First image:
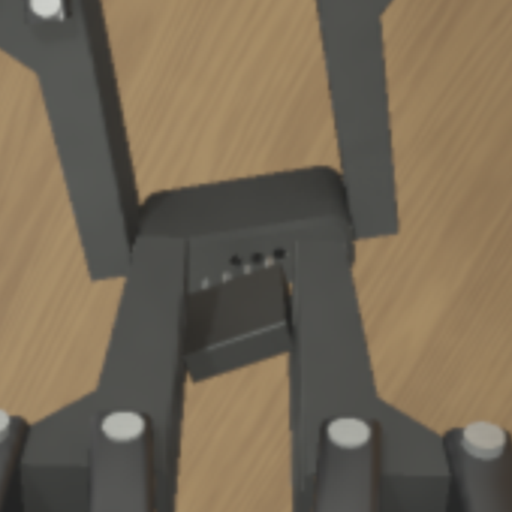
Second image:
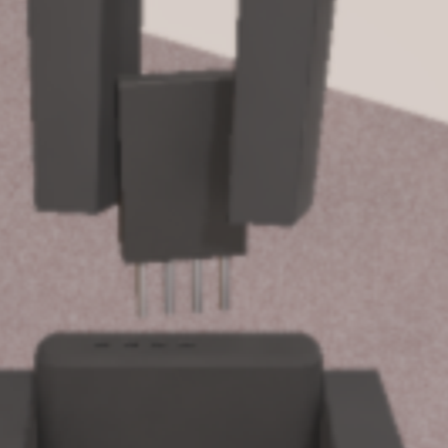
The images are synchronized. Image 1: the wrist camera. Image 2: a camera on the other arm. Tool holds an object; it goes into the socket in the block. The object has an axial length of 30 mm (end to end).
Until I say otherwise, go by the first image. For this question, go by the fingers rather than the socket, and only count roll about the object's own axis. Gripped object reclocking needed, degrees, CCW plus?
-21.8°

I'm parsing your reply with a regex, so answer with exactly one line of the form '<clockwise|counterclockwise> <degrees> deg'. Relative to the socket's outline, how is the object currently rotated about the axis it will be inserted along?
counterclockwise 10.6 deg

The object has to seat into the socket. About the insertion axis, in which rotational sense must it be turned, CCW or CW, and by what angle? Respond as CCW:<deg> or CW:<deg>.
CW:10.6

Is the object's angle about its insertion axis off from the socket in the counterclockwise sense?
Yes.

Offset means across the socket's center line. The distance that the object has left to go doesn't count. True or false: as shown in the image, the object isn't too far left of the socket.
False

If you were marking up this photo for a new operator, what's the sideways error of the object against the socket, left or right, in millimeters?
Left, 4.8 mm

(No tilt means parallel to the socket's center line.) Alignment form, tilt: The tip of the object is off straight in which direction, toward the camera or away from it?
The tip is off straight by 2.6° away from the camera.

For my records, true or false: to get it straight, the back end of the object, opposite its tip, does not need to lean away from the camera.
False

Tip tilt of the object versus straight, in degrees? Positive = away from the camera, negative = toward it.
+2.6°
